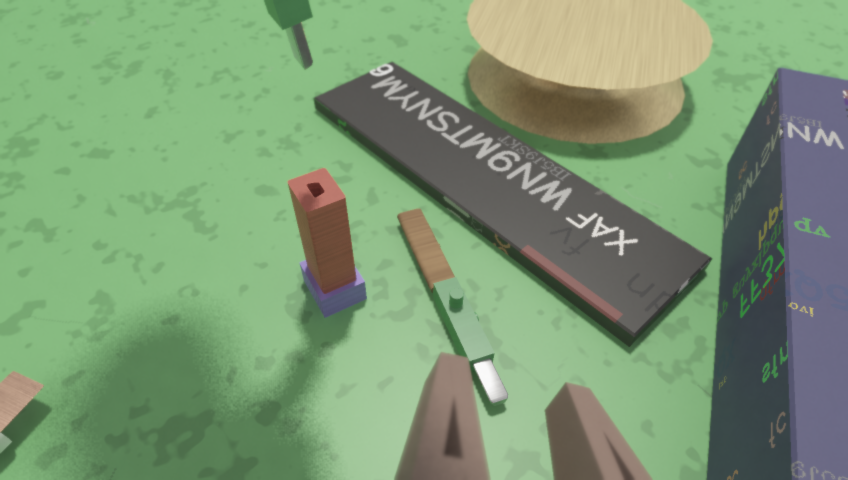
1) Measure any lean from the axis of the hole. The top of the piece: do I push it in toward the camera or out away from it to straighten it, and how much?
Out away from the camera, 6.7 degrees
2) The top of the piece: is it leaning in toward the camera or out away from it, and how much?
In toward the camera, 6.7 degrees
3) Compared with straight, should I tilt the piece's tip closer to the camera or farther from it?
Closer to the camera.
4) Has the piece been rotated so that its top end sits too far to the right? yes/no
no
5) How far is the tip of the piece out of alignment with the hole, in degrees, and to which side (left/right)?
6.3 degrees, right
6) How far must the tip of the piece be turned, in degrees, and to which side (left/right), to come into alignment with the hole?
6.3 degrees, left
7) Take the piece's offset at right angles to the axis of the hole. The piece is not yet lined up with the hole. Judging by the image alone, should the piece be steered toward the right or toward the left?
Toward the left
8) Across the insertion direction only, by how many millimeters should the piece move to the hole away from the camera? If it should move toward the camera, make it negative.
-6.7 mm
